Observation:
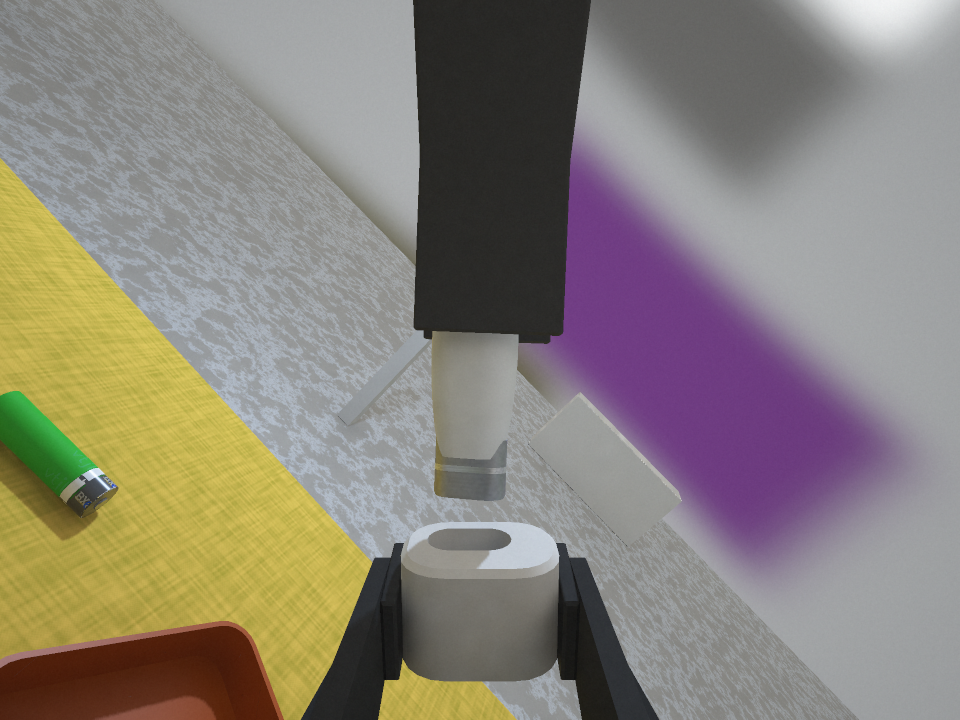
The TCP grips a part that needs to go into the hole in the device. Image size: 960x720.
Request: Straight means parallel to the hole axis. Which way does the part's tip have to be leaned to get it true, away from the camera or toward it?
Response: Away

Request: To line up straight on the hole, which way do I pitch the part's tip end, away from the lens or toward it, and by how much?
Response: Away from the lens, 12°

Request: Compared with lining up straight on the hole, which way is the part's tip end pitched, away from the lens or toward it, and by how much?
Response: Toward the lens, 12°

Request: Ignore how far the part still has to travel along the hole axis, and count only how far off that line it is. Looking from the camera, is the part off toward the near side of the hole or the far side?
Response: Far side

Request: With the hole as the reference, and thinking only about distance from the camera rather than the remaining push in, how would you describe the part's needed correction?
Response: Closer to the camera

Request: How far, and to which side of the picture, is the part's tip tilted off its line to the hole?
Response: 2° to the left

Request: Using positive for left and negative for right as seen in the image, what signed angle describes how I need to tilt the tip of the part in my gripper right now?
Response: -2°
